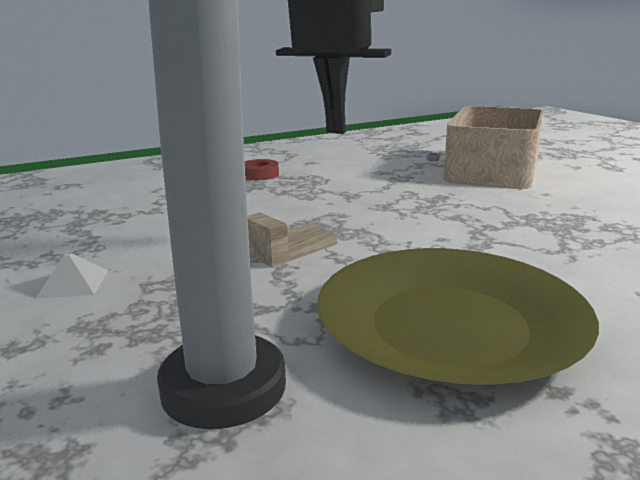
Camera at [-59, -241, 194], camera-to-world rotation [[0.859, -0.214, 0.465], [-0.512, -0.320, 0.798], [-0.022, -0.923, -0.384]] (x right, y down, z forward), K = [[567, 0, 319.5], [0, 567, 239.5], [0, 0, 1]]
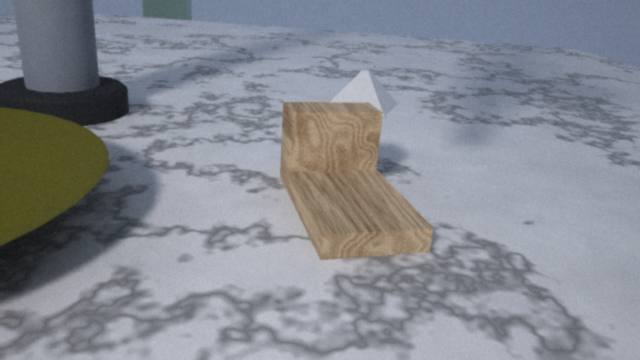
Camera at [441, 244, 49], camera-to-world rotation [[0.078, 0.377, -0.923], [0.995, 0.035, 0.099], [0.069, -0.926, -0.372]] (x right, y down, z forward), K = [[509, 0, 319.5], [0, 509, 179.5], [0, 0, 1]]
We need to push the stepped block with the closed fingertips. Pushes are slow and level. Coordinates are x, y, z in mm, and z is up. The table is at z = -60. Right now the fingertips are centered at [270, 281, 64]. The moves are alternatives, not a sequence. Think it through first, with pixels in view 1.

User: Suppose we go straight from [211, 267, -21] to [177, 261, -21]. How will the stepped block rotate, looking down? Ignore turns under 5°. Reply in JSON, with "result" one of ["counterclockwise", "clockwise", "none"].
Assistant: Center of mass: [281, 240]
Path: [297, 220] to [272, 228]
Looking along the push, its line passes 15 mm left of the center of mass.
Pushing on the left turns it clockwise.
Answer: {"result": "clockwise"}

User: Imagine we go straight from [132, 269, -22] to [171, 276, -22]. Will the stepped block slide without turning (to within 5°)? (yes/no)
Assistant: Center of mass: [281, 240]
Path: [229, 236] to [261, 226]
Looking along the push, its line passes 1 mm left of the center of mass.
That leaves almost no lever to turn it.
Answer: yes
